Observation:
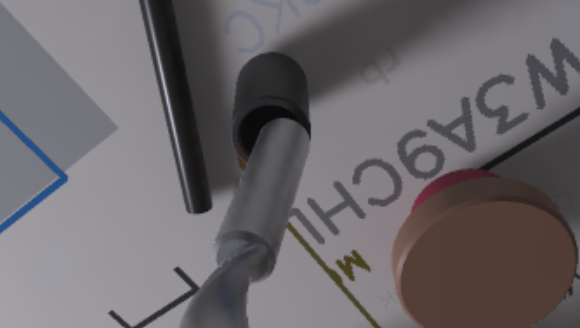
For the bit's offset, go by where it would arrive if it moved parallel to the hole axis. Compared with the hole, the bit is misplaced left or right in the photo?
Right
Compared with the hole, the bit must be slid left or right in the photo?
Left
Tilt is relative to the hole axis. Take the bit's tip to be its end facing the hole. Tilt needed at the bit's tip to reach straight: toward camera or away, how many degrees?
Away, 3°
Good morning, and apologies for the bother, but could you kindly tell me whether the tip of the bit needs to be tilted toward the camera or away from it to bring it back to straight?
Away
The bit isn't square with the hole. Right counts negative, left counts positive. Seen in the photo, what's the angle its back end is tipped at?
10°
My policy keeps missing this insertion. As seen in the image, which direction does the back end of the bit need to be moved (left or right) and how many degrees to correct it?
Right, 10 degrees
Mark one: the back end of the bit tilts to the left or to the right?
left
